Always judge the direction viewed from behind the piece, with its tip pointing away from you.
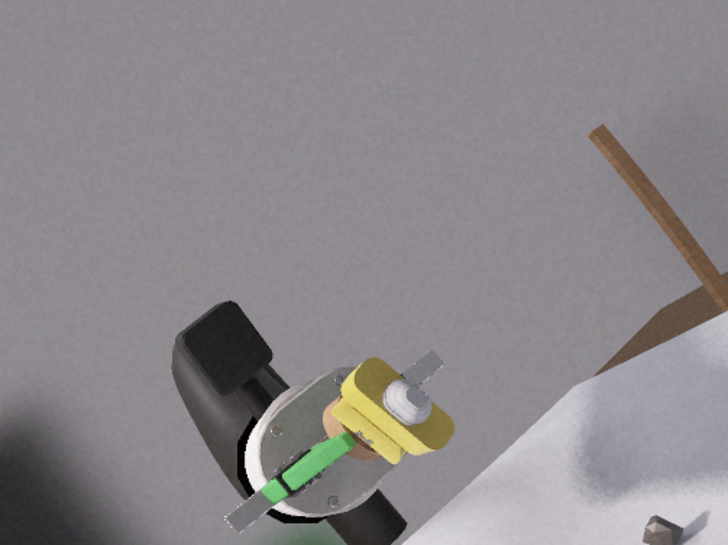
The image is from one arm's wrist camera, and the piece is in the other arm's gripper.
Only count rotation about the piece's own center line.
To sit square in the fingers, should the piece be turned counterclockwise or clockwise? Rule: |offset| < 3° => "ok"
counterclockwise
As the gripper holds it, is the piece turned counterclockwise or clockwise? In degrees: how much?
clockwise, 12°
